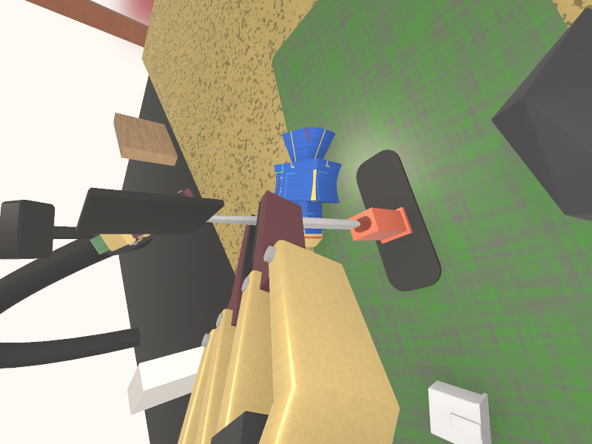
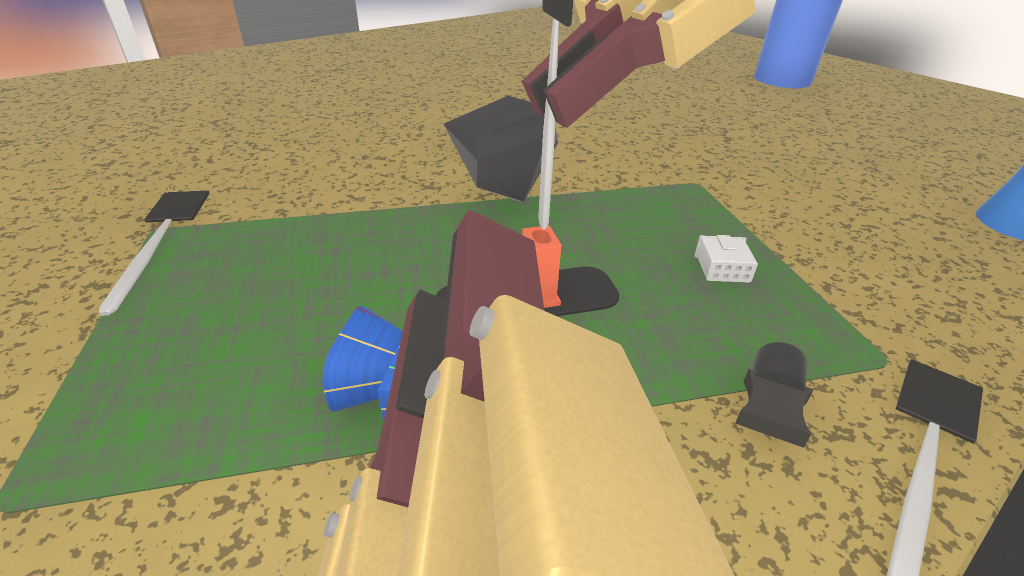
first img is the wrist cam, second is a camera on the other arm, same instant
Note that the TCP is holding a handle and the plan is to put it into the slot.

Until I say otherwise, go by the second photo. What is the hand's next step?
It's lined up and straight, so push it straight in.

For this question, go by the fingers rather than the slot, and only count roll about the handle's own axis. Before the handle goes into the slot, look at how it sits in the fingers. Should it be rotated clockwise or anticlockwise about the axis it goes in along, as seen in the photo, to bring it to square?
It should be rotated anticlockwise.

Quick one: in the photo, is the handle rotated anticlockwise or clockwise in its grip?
It's rotated clockwise in its grip.
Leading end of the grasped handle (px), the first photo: (357, 225)
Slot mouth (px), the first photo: (362, 224)
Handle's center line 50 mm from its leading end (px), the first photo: (297, 222)
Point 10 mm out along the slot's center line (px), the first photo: (352, 224)
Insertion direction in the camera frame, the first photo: [0.74, 0.03, 0.67]
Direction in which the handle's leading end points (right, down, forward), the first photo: [0.74, 0.03, 0.67]
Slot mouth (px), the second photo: (541, 236)
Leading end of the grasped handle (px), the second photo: (543, 226)
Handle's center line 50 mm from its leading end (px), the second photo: (548, 133)
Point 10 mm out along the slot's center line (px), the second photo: (542, 219)
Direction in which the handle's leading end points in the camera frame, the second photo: [-0.02, 0.80, 0.60]
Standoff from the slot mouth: 6 mm
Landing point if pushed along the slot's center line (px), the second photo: (542, 236)
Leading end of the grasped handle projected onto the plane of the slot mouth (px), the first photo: (362, 225)

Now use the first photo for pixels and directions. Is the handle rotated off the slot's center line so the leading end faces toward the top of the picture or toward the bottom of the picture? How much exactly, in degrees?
0°
